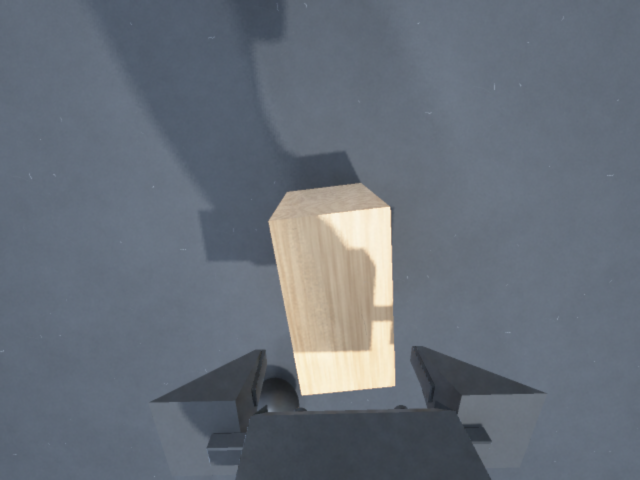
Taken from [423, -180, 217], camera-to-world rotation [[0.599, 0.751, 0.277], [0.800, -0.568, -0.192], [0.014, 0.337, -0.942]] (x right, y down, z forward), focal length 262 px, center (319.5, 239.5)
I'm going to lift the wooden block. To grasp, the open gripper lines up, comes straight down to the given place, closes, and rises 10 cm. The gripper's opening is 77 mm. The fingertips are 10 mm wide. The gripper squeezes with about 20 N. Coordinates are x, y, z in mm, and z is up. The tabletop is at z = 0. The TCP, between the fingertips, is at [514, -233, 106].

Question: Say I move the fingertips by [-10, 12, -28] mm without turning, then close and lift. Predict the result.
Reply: It's held firmly, and lifts cleanly.
